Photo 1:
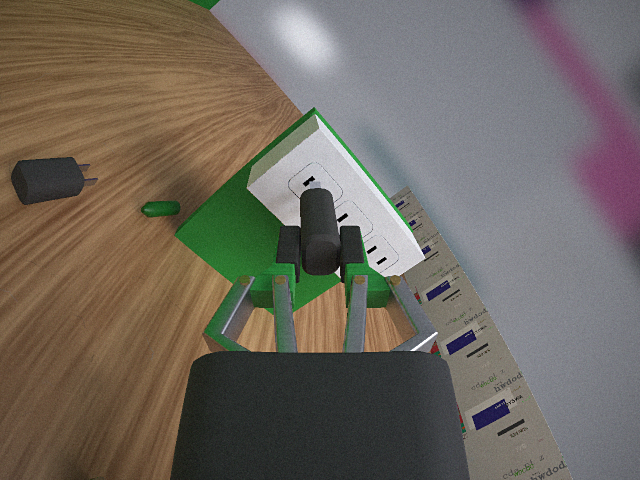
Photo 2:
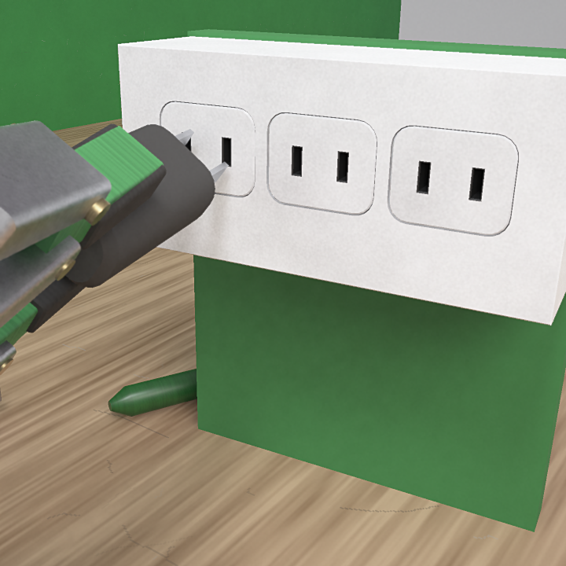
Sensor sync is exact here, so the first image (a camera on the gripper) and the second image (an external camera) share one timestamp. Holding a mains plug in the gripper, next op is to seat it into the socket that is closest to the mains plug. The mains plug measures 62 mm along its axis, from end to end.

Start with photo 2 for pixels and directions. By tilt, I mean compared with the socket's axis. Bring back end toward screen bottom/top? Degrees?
Toward screen top, 5°
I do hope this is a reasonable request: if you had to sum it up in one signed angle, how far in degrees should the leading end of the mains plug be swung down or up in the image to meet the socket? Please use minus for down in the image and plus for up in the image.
-5°
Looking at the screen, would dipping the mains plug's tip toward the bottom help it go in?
Yes
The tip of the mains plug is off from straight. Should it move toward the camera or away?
toward
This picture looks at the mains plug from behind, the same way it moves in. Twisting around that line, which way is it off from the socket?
Clockwise.
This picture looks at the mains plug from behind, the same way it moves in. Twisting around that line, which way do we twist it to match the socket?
Counterclockwise.
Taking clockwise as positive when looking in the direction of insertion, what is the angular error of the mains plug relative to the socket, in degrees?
39°
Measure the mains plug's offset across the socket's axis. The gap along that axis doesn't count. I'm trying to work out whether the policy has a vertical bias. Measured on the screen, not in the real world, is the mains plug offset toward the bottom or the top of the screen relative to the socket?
Bottom
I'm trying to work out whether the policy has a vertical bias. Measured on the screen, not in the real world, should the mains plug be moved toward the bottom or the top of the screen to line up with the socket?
Top
